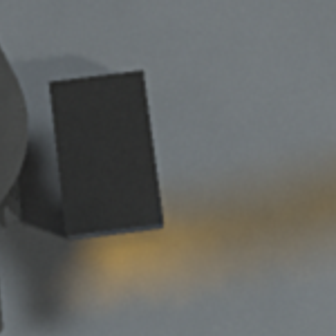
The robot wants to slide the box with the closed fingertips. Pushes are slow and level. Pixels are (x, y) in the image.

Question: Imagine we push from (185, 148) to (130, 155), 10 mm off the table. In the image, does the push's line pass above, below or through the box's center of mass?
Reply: Through it

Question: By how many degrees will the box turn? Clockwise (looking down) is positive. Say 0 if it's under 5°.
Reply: 0
